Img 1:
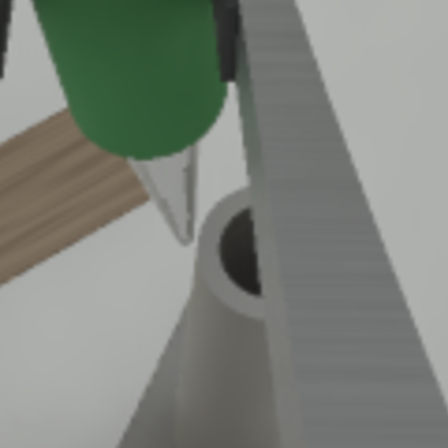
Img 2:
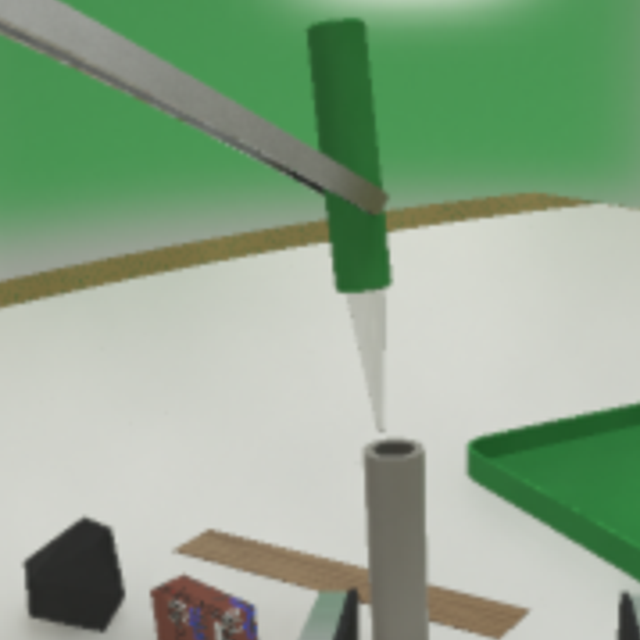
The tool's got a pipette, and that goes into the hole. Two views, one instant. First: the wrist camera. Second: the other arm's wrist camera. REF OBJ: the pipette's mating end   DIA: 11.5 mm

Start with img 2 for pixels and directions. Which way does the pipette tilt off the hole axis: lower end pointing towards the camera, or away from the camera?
Towards
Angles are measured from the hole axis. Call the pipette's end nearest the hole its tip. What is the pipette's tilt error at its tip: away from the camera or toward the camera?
The tip is off by 6.2° toward the camera.
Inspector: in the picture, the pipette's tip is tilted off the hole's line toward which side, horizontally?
Right
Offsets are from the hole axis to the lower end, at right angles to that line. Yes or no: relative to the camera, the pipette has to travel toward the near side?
Yes
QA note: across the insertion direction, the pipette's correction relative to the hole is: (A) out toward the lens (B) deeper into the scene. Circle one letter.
A
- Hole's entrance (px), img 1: (268, 250)
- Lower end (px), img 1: (185, 237)
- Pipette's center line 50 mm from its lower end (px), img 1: (141, 62)
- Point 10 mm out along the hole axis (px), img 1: (275, 220)
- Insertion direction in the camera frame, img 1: [-0.01, 0.55, 0.83]
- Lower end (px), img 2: (381, 431)
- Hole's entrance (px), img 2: (393, 448)
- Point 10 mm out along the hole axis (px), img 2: (392, 417)
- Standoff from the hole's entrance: 2 mm
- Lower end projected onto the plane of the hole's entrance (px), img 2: (381, 437)
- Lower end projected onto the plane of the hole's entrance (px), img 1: (184, 242)
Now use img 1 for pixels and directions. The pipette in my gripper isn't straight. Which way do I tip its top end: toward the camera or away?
Away from the camera.
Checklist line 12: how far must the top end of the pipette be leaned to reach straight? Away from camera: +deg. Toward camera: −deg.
3.2°
